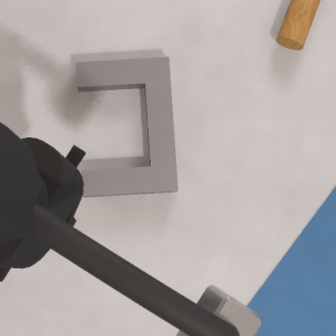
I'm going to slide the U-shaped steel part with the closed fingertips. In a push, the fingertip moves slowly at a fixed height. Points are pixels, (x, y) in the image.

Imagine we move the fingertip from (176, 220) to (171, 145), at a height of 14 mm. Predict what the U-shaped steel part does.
It slides, and turns counterclockwise by about 20° (seen from above).
